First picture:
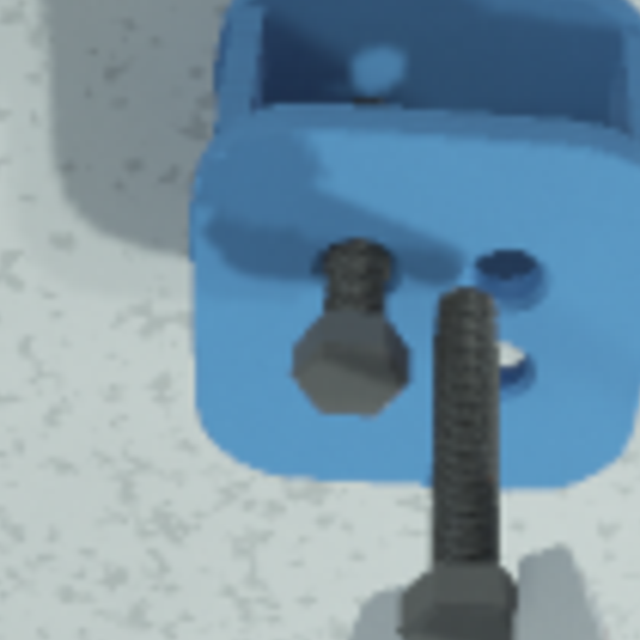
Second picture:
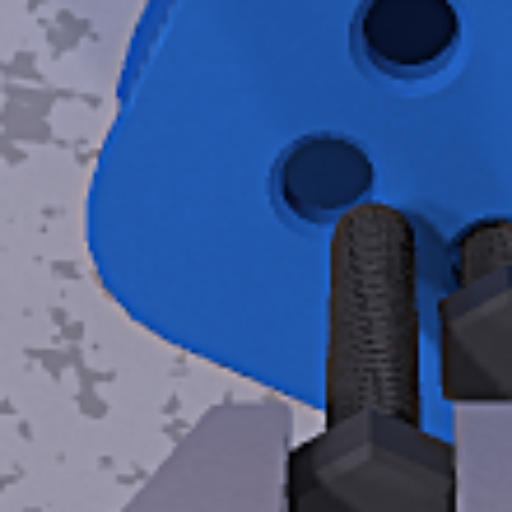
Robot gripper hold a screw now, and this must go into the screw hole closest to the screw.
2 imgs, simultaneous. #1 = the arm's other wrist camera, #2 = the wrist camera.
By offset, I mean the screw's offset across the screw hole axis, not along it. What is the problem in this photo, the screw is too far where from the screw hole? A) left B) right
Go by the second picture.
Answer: B
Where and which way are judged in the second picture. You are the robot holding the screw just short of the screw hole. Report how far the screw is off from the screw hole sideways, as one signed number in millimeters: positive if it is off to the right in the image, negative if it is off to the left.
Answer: +3 mm
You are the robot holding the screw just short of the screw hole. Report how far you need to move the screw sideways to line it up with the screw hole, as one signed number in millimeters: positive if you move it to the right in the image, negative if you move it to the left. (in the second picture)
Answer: -3 mm
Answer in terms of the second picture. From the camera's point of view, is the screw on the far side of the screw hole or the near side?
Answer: The far side
